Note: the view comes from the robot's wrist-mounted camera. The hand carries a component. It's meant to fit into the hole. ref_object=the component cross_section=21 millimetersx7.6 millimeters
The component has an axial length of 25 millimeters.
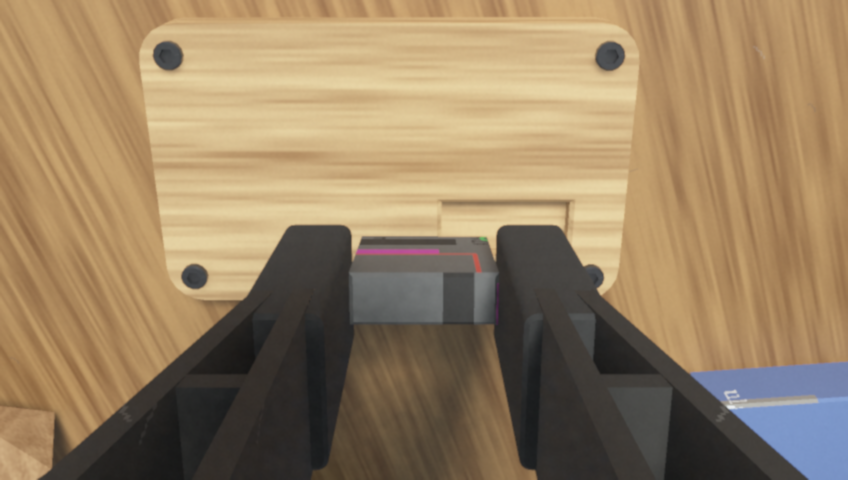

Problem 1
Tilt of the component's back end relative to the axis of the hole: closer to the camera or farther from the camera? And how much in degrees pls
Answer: closer, 10.1°

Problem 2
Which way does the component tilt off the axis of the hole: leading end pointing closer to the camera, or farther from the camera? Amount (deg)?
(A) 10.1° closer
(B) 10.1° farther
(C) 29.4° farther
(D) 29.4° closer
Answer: B

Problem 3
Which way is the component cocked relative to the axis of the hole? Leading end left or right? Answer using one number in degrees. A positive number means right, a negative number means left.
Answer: -1.4

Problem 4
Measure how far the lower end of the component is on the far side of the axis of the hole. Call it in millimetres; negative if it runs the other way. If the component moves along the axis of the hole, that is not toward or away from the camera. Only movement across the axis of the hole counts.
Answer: -5.3

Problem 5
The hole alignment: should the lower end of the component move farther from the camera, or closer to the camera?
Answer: farther

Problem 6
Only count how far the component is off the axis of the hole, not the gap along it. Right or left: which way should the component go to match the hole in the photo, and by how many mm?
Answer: Right, 15.0 mm

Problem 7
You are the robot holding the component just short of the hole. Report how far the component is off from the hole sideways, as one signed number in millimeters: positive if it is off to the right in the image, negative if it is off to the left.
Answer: -15.0 mm

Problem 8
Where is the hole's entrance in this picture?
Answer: (504, 230)

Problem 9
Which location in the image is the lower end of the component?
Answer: (424, 257)

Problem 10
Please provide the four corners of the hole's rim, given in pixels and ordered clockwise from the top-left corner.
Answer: (441, 203), (570, 203), (566, 257), (441, 257)

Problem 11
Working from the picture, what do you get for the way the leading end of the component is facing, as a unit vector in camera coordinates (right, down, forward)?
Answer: [0.00, -0.22, 0.98]

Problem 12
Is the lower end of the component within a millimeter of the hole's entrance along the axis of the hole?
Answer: no

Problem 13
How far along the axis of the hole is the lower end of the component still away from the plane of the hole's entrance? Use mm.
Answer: 20.2 mm

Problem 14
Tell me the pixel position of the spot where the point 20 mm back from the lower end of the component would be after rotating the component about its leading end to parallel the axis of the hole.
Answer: (423, 313)

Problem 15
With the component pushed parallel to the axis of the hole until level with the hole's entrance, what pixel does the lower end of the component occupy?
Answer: (424, 214)

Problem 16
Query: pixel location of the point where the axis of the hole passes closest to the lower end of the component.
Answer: (515, 275)
